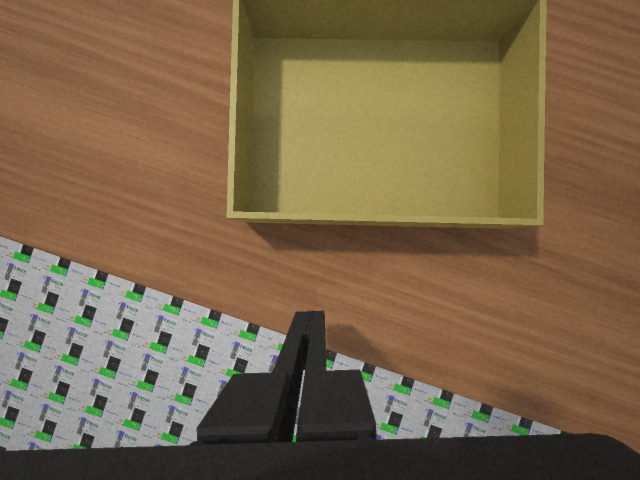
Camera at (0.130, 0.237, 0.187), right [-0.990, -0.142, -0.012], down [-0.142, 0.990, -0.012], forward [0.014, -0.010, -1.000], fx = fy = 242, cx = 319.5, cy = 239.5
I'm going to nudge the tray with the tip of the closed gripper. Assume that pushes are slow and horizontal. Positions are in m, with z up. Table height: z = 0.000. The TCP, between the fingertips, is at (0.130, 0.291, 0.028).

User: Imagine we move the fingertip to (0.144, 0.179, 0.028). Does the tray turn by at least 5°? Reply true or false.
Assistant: true

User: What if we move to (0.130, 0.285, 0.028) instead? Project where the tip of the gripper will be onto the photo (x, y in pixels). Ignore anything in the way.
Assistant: (312, 314)

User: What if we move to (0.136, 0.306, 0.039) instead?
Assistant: (296, 353)
